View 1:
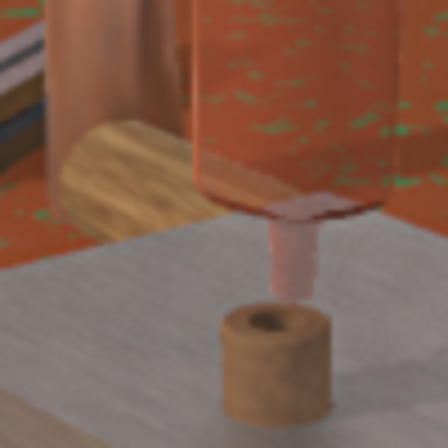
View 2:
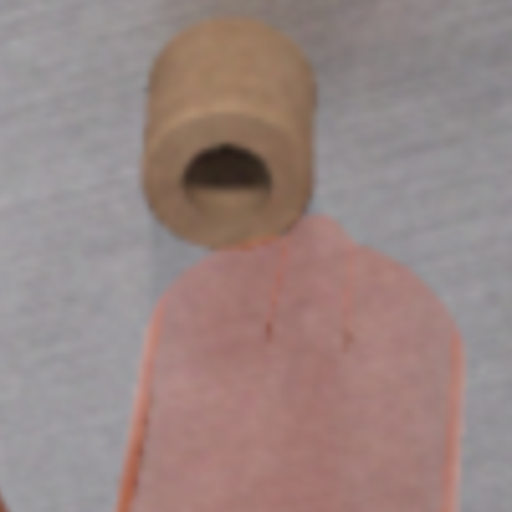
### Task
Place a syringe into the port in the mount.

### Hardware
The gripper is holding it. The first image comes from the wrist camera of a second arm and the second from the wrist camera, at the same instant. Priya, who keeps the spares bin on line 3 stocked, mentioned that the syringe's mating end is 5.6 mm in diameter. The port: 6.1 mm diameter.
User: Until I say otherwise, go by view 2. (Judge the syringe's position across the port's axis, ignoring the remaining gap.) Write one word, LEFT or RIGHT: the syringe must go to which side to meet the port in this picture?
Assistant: LEFT
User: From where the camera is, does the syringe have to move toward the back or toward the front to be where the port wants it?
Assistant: front
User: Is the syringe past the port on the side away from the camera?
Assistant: Yes
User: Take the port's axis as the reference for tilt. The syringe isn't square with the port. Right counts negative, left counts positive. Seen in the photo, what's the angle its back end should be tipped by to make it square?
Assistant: -4°
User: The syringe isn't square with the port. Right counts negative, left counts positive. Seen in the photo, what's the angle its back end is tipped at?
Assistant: 4°
